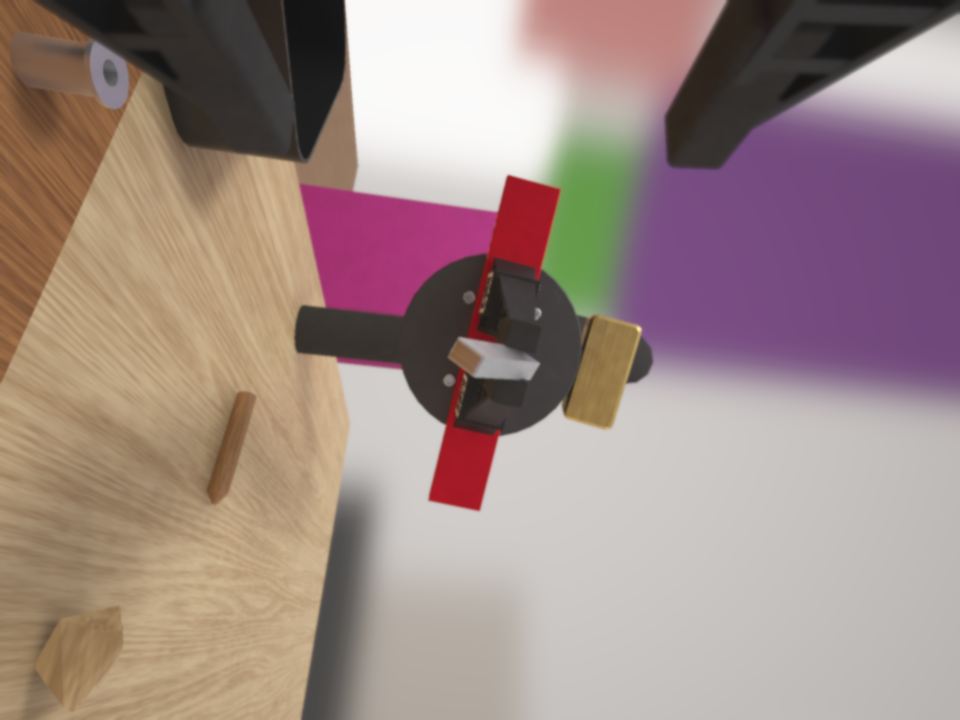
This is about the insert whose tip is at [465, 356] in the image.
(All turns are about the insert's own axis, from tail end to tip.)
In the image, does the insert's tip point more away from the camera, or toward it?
toward
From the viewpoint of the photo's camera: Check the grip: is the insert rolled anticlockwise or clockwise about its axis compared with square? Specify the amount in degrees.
clockwise, 18°
